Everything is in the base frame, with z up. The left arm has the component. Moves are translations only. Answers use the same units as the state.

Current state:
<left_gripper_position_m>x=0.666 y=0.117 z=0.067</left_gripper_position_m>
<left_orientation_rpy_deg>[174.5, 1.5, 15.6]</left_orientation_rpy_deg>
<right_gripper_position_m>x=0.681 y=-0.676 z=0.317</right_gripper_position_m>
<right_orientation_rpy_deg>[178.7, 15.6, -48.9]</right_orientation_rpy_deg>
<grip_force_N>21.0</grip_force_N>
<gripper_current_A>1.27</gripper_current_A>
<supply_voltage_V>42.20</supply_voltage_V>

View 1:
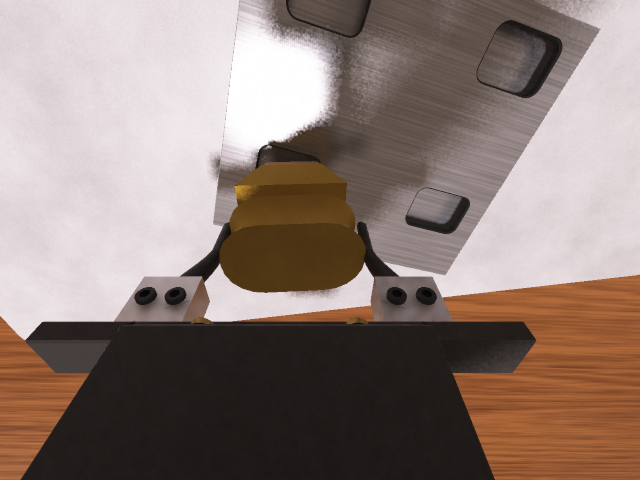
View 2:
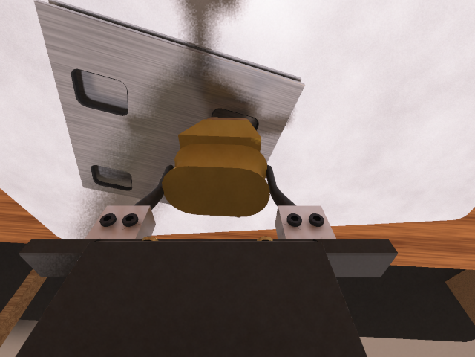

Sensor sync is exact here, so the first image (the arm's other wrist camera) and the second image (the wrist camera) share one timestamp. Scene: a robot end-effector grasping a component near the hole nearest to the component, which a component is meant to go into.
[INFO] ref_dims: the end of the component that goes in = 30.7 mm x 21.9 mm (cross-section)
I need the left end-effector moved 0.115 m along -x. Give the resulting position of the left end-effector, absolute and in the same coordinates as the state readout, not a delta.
x=0.551 y=0.117 z=0.067
